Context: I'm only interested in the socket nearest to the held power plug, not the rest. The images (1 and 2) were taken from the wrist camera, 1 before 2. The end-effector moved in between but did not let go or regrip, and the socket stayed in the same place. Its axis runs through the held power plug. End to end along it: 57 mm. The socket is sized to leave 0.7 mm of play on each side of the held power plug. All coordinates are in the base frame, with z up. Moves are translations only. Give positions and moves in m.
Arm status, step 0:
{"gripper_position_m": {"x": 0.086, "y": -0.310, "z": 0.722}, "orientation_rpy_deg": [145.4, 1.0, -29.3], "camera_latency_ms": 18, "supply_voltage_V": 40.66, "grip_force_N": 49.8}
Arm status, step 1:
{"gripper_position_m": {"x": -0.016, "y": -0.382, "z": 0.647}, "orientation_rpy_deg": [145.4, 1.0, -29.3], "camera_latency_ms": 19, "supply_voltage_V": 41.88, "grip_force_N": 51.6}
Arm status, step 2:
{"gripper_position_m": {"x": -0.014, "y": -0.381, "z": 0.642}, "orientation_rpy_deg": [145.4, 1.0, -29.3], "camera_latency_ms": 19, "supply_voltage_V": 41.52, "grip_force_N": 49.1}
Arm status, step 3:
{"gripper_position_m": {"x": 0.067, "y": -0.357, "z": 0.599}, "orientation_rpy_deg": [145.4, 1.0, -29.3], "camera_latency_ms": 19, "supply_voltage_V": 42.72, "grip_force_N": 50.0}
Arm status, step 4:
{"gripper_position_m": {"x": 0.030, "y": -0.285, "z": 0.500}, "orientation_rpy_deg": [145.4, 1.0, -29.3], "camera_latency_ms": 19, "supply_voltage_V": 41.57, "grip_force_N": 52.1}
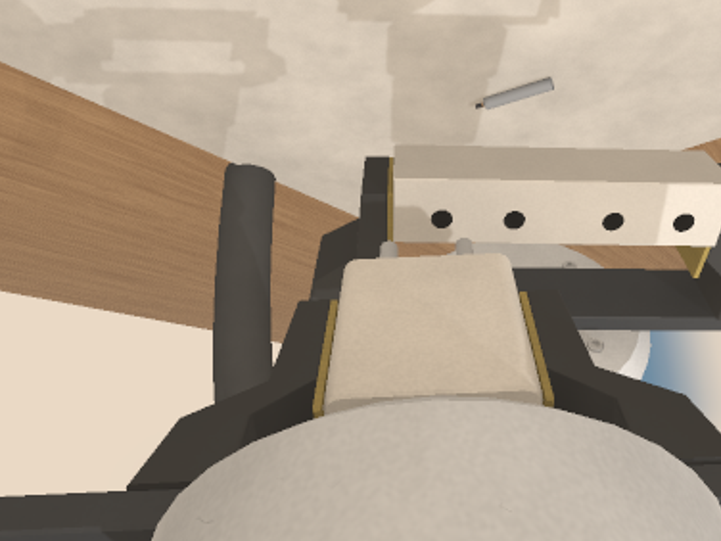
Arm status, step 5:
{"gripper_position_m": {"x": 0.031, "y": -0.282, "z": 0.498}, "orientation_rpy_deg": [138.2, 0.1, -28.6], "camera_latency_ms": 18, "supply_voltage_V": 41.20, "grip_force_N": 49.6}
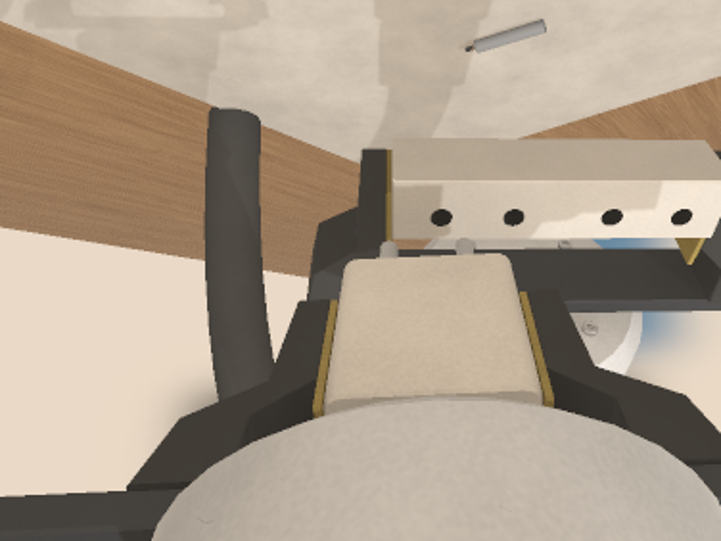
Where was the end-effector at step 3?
{"x": 0.067, "y": -0.357, "z": 0.599}

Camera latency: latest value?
18 ms

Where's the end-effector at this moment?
{"x": 0.031, "y": -0.282, "z": 0.498}
